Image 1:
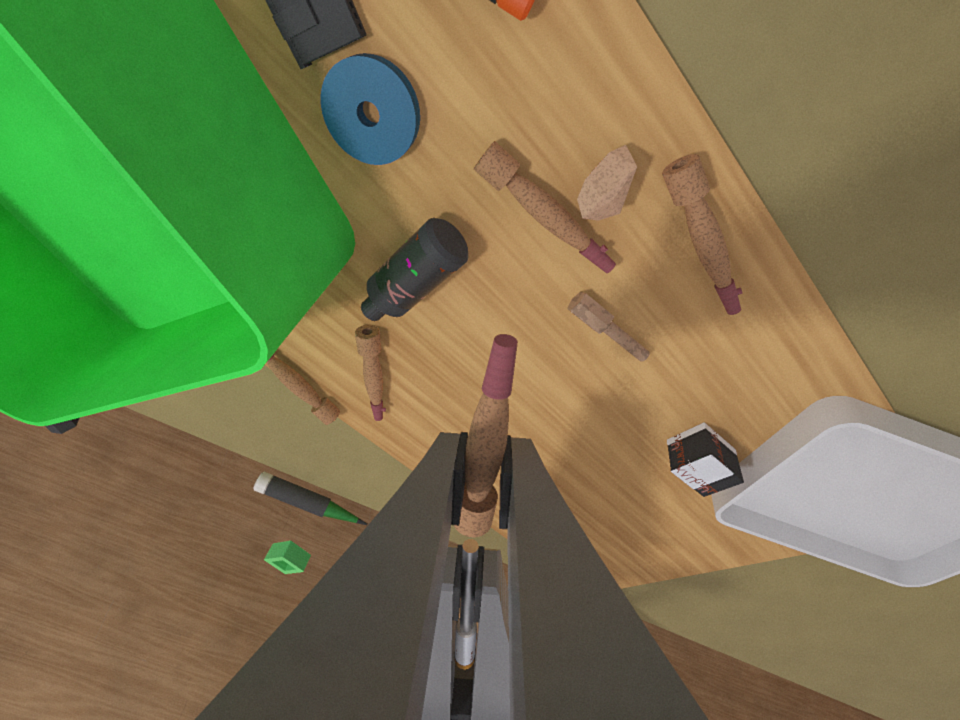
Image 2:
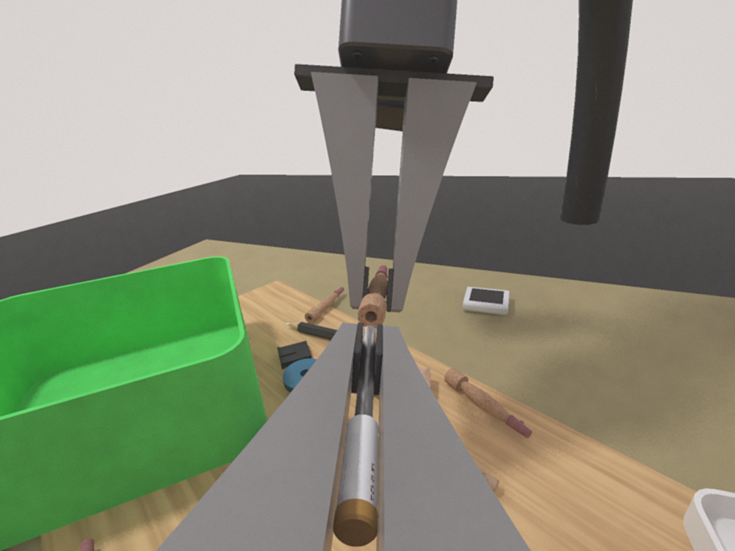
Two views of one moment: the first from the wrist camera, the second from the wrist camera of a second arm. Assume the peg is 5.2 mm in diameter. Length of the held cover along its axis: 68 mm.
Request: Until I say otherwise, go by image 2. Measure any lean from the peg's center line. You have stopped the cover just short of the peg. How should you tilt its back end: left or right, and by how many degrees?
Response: Left, 5°
